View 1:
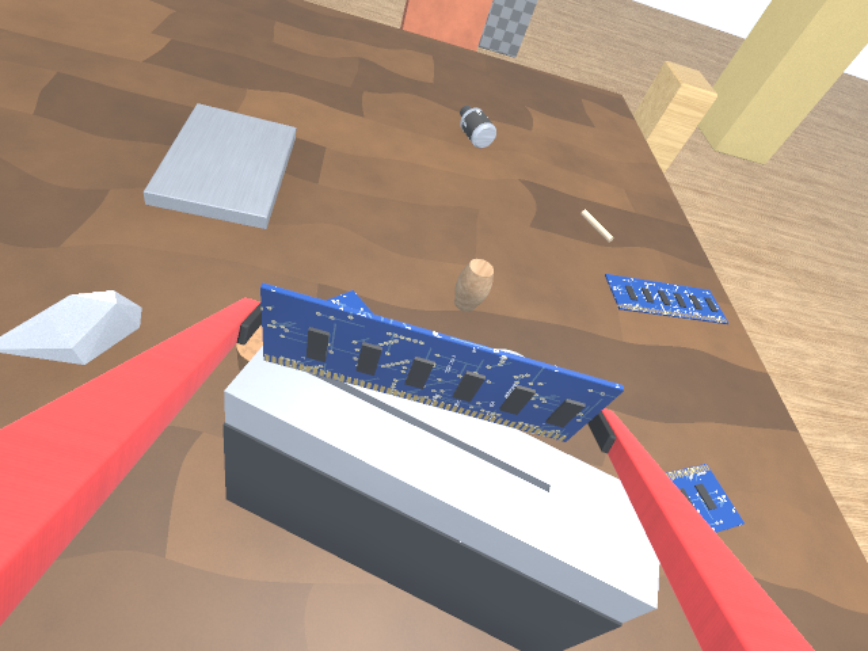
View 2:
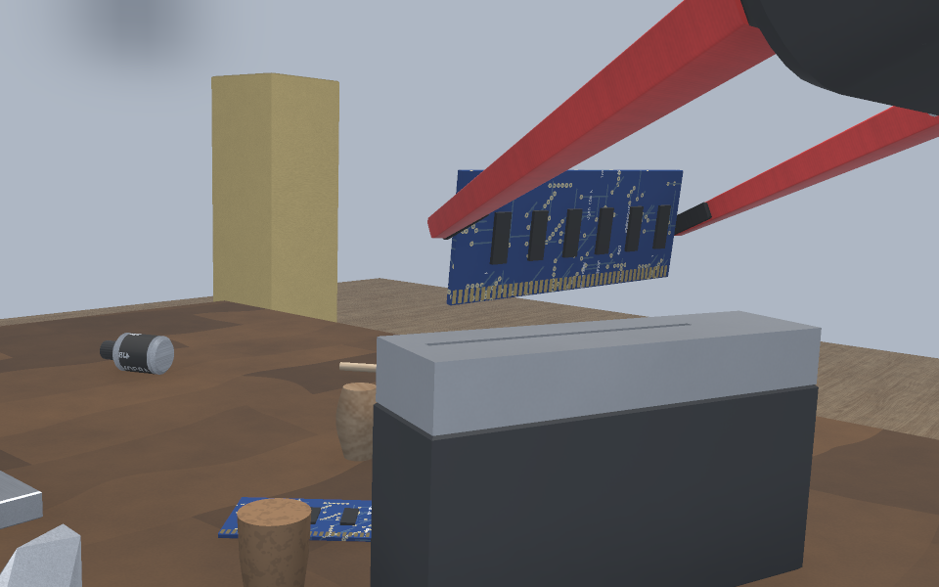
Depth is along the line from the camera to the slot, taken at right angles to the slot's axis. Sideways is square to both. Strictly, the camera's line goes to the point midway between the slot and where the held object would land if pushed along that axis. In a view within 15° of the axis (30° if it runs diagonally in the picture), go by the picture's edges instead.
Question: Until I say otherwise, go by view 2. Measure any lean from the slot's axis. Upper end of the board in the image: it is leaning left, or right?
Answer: right

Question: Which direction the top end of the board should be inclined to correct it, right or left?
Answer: It should be inclined to the left.

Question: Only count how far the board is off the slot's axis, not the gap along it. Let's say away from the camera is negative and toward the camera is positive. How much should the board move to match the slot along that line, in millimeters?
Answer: -2 mm

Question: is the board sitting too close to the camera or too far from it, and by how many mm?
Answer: too close to the camera, 2 mm

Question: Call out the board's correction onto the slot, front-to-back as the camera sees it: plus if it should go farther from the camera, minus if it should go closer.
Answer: +2 mm

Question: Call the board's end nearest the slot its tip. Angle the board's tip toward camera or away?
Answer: toward
